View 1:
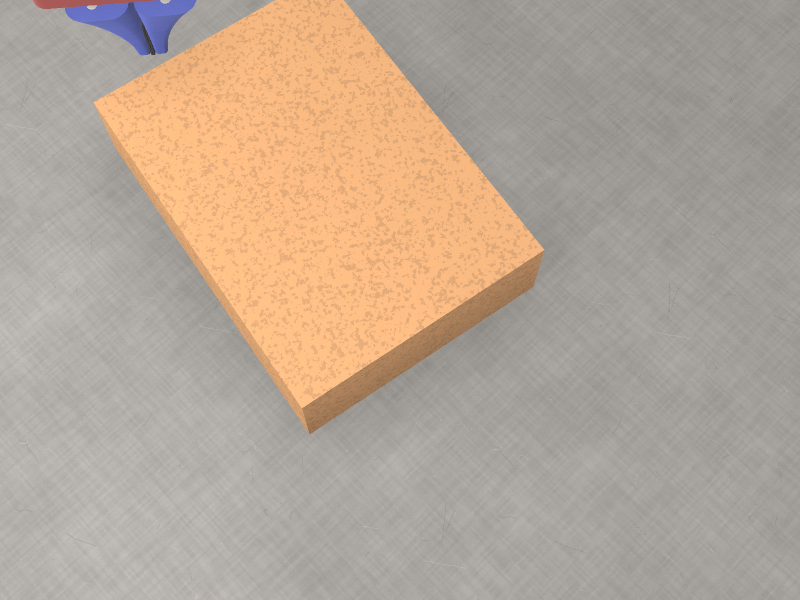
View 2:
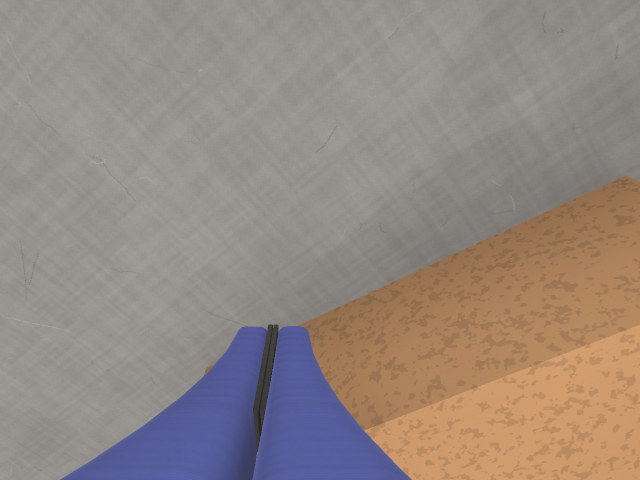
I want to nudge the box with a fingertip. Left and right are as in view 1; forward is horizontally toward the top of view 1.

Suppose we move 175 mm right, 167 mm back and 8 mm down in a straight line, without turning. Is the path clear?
No
